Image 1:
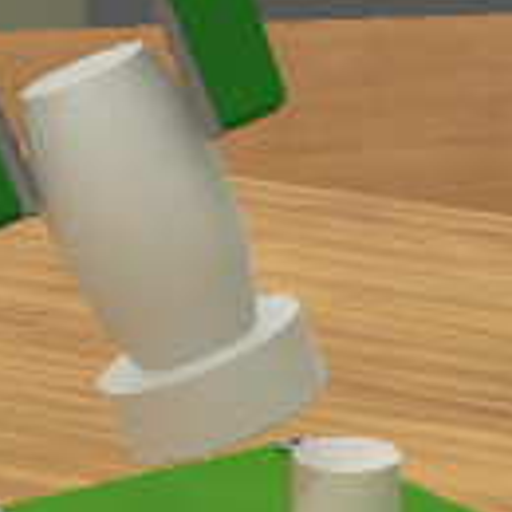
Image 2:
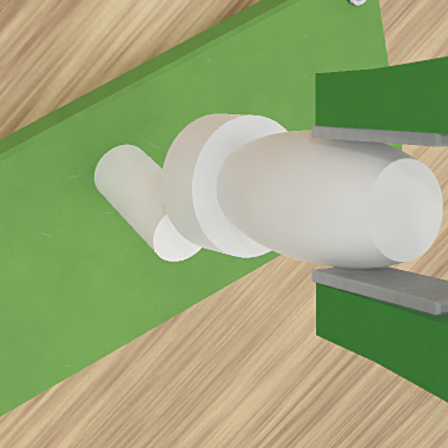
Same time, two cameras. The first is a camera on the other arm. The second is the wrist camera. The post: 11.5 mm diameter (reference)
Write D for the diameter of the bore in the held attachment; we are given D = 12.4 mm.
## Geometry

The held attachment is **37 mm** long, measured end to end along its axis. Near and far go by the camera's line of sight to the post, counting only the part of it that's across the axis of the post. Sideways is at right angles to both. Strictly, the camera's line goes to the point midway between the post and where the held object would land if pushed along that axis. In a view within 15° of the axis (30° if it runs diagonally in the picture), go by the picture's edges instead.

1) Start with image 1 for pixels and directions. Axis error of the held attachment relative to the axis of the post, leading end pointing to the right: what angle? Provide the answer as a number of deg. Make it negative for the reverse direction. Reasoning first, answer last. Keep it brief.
Leading end at (229, 415)
30 mm back along its center line: (111, 141)
If it were straight, that would be at (227, 120)
The difference has a component of 116.2 px to the left
At about 10.24 px/mm, that's 116.2 / 10.24 = 11.3 mm
Its rear end leans asin(11.3 / 30) = 22° that way, so its leading end points to the right
=> 22

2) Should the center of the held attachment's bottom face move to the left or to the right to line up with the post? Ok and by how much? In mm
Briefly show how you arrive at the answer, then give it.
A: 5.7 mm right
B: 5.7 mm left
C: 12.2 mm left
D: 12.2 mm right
Leading end at (229, 415), post at (346, 453)
Gap along the axis ≈ 4.2 mm
Pushed straight on, it lands at (229, 454)
Its miss has a component of 117.0 px to the left
Scale that way ≈ 9.56 px/mm
Offset = 117.0 / 9.56 = 12.2 mm
=> D

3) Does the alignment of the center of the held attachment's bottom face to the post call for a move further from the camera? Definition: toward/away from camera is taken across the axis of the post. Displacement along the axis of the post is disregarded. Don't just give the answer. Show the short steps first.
Image 1: leading end at (229, 415), post at (346, 453)
Image 2: leading end at (216, 181), post at (182, 232)
Let g be the gap along the axis, d the offset away from image 1's camera, and s the offset to the right in image 1
s ≈ -12.2 mm
In image 1 it looks 3.7 mm out along the axis: 0.95 g + 0.33 d + 0.01 s = 3.7
In image 2 it looks -9.9 mm across the axis (down is positive): -0.54 d + 0.84 s = -9.9
Solving: g = 4.2 mm, d = -0.6 mm
=> yes

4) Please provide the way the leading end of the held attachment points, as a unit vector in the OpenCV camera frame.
[0.35, 0.82, 0.45]

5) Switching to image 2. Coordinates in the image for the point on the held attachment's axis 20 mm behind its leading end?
(305, 194)

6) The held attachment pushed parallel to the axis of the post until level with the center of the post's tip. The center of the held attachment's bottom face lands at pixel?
(203, 169)
